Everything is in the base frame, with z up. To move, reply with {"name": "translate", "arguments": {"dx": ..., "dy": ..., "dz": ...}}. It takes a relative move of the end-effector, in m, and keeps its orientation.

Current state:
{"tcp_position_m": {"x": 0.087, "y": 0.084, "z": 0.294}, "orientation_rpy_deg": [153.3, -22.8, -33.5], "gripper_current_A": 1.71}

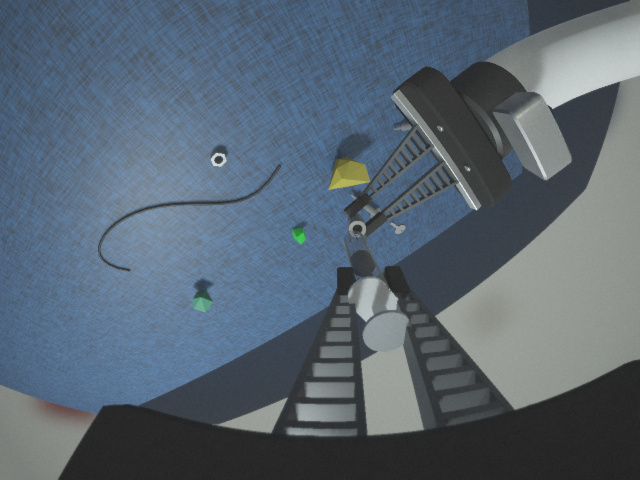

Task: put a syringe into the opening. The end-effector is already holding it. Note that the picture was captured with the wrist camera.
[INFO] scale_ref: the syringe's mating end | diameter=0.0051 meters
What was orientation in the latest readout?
[153.3, -22.8, -33.5]
